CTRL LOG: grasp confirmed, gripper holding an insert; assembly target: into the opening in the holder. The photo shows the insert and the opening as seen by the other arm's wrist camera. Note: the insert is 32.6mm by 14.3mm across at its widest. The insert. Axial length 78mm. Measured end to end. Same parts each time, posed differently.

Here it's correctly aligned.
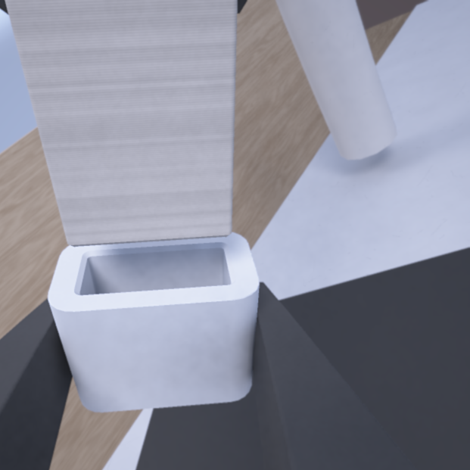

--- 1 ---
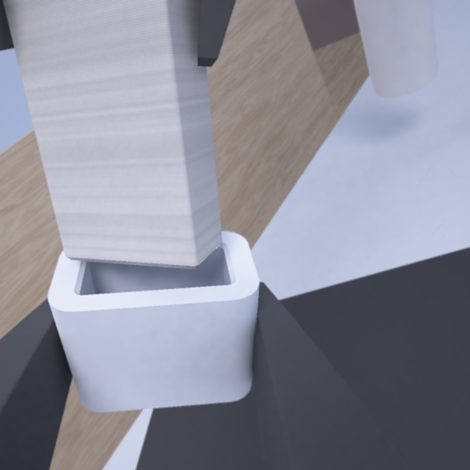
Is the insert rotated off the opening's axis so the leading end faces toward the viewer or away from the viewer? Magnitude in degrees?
toward, 15°
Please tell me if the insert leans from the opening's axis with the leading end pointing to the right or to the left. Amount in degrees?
right, 2°
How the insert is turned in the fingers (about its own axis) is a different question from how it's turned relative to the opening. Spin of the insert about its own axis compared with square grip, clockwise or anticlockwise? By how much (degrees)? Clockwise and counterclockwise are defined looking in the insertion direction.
clockwise, 23°
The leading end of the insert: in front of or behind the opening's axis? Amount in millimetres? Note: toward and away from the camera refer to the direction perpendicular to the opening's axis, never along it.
in front, 0.2 mm
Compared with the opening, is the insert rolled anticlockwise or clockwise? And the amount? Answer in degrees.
clockwise, 28°
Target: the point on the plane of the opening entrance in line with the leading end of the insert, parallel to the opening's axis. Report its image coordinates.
(145, 268)

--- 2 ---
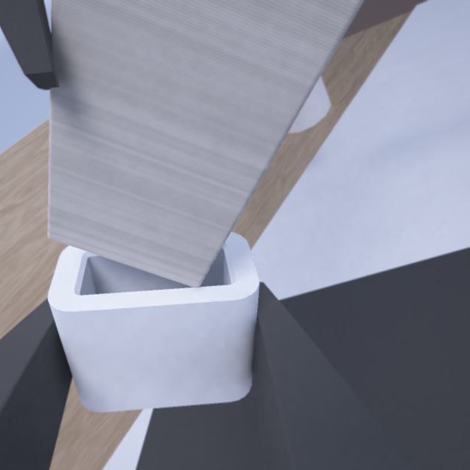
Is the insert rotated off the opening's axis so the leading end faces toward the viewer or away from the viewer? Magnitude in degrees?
away, 21°
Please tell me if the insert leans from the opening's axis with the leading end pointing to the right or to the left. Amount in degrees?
left, 15°
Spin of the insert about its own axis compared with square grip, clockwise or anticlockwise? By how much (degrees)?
clockwise, 27°
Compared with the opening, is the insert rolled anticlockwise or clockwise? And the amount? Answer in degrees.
clockwise, 13°
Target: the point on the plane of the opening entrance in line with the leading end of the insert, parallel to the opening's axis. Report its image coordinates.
(136, 267)

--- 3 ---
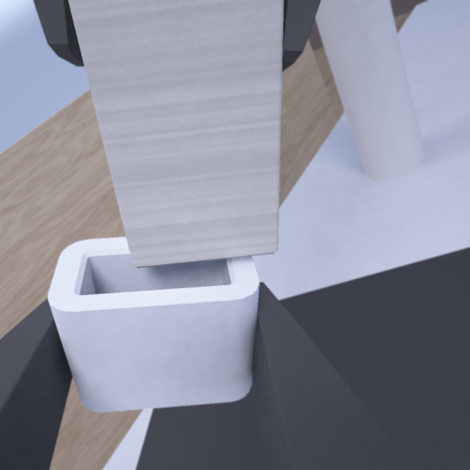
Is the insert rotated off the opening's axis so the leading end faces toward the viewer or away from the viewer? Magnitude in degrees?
0°
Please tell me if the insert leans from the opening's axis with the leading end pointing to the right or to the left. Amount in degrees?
right, 4°
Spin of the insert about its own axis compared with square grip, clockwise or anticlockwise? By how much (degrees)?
anticlockwise, 3°
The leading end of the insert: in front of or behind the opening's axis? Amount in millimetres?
behind, 5.3 mm
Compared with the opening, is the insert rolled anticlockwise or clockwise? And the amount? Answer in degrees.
clockwise, 2°
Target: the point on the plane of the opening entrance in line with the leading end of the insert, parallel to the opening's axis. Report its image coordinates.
(204, 250)
